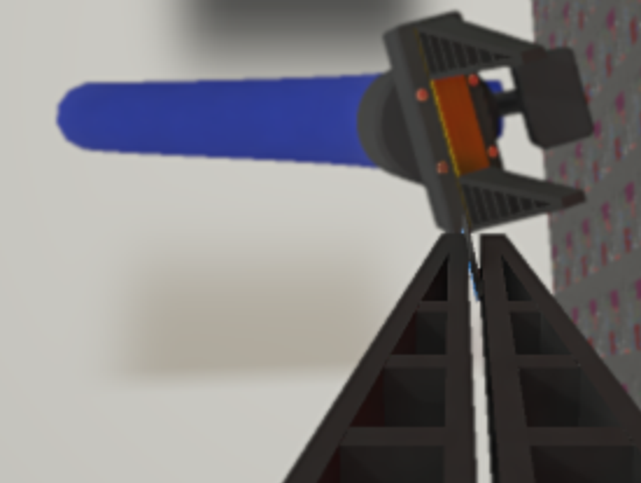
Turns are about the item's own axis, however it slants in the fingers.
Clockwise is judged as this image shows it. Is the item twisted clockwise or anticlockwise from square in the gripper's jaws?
anticlockwise
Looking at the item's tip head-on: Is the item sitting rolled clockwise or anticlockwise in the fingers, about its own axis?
clockwise
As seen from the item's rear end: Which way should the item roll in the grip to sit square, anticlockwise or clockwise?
clockwise
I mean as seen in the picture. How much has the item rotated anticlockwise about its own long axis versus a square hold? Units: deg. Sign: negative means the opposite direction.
+12
